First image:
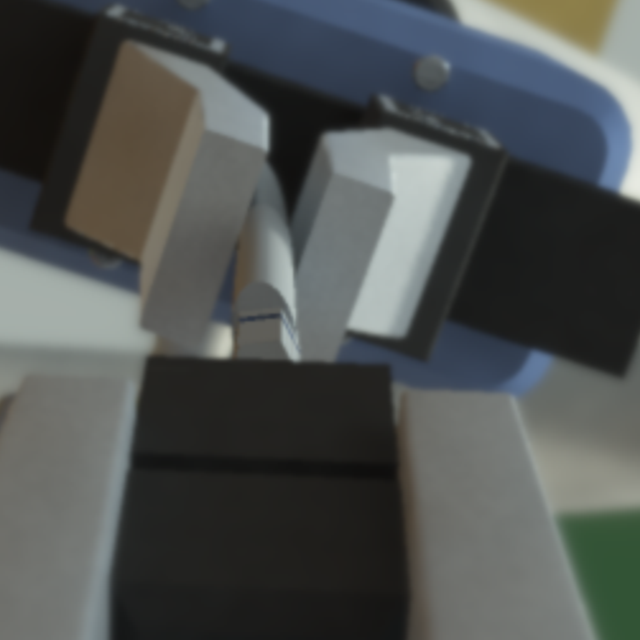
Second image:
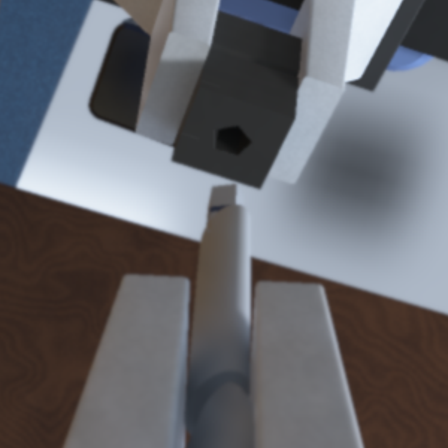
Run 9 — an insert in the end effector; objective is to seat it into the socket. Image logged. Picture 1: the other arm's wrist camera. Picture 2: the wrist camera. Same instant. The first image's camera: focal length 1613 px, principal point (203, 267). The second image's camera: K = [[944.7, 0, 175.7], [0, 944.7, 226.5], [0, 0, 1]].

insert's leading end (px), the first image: (263, 370)
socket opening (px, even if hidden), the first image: (263, 462)
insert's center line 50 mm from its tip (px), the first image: (265, 238)
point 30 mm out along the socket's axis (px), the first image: (271, 250)
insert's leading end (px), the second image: (226, 199)
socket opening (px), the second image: (231, 140)
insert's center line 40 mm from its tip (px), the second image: (218, 376)
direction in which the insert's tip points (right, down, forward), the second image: [0.07, -0.49, 0.87]
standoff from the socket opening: 18 mm
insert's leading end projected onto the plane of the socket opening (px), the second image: (238, 119)
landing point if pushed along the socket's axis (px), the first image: (257, 516)
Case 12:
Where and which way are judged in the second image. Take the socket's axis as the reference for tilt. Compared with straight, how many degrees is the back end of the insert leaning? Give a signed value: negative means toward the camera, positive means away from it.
-15°
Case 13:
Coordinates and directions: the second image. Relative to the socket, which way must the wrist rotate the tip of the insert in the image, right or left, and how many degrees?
Right, 3 degrees
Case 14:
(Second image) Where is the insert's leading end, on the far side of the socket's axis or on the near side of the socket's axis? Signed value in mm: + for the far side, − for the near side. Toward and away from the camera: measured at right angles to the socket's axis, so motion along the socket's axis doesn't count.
-4
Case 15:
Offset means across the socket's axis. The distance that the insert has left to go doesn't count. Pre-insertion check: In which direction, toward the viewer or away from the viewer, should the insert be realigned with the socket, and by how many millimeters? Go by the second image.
Away from the viewer, 4 mm
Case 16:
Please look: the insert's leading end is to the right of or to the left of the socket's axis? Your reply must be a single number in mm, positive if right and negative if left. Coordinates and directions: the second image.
1
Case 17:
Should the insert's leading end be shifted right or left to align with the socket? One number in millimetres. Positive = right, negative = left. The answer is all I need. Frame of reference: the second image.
-1
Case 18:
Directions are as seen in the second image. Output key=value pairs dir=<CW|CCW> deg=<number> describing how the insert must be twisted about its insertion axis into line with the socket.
dir=CCW deg=9
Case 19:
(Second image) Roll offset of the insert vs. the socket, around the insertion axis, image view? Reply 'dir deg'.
cw 9
